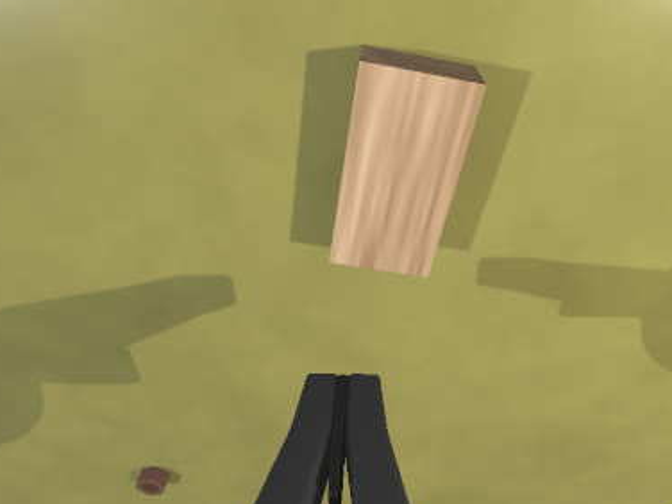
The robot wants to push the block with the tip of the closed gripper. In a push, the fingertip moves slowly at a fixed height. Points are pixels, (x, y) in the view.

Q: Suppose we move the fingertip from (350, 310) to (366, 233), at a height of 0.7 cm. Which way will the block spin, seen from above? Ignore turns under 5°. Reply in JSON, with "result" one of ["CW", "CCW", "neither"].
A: {"result": "neither"}
